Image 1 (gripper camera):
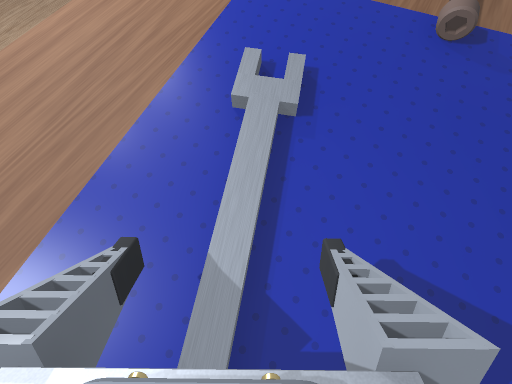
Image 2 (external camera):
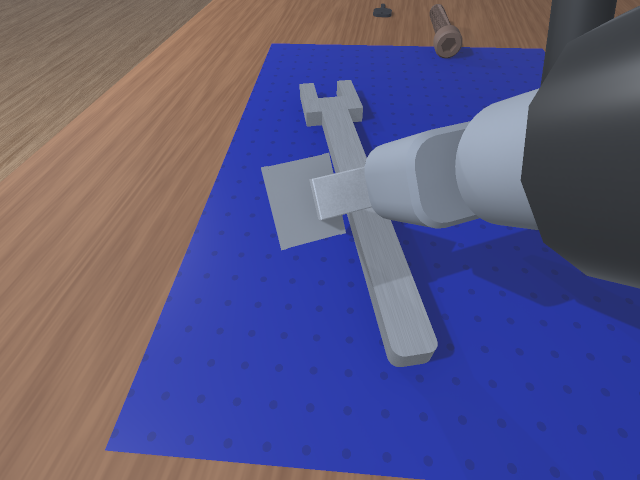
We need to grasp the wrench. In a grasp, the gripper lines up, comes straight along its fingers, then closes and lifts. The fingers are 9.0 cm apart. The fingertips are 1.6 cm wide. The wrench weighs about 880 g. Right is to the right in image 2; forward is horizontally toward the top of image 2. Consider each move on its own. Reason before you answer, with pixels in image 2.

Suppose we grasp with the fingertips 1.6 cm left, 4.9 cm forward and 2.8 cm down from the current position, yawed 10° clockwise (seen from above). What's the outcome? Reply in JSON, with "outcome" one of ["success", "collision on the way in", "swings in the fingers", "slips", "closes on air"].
Open fingertips: (290, 170) and (402, 158)
Their height above the table: 1.0 cm
Way in: clear.
The fingers overlap it by 1.6 cm from their tips.
Width at the pads: 2.3 cm
Once gripped, the pads press on it head-on.
Weight: about 880 g
Center of mass: (351, 167)
The pads can hold that.
Answer: {"outcome": "success"}

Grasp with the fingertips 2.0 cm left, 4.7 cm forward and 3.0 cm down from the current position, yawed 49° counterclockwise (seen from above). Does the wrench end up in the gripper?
Open fingertips: (319, 204) and (359, 137)
Their height above the table: 0.8 cm
Way in: a finger hits the wrench at (350, 208).
Answer: No.

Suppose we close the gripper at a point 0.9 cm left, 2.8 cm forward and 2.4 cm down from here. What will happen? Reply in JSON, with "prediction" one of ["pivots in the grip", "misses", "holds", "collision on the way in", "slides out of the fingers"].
Open fingertips: (299, 191) and (411, 165)
Their height above the table: 1.4 cm
Way in: clear.
The fingers overlap it by 1.0 cm from their tips.
Width at the pads: 2.6 cm
Once gripped, the pads press on it about 15° from head-on.
Weight: about 880 g
Center of mass: (351, 167)
That's more twist than the pads can resist.
Answer: {"prediction": "pivots in the grip"}

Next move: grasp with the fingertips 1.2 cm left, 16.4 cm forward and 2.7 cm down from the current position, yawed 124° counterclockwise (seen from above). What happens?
Open fingertips: (309, 79) and (384, 105)
Their height above the table: 1.1 cm
Way in: clear.
The fingers overlap it by 1.4 cm from their tips.
Width at the pads: 3.0 cm
Once gripped, the pads press on it about 25° from head-on.
Weight: about 880 g
Center of mass: (351, 167)
That's more twist than the pads can resist.
Answer: It swings in the fingers, since they grip too far from its center of mass.

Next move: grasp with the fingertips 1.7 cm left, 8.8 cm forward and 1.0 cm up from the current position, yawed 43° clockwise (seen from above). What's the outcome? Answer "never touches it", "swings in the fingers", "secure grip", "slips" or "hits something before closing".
Open fingertips: (294, 83) and (401, 105)
Their height above the table: 4.8 cm
Way in: clear.
Between the pads: nothing. They close 3.6 cm to the side of it.
Answer: never touches it

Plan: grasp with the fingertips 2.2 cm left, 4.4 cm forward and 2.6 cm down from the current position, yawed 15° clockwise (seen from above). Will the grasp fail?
Open fingertips: (281, 170) and (396, 163)
Their height above the table: 1.2 cm
Way in: clear.
The fingers overlap it by 1.3 cm from their tips.
Width at the pads: 2.4 cm
Once gripped, the pads press on it head-on.
Weight: about 880 g
Center of mass: (351, 167)
The pads can hold that.
Answer: No

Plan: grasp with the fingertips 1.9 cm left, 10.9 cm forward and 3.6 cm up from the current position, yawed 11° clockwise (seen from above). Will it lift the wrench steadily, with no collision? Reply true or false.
Open fingertips: (284, 52) and (400, 44)
Their height above the table: 7.4 cm
Way in: clear.
Between the pads: nothing. They close 7.0 cm to the side of it.
Answer: false
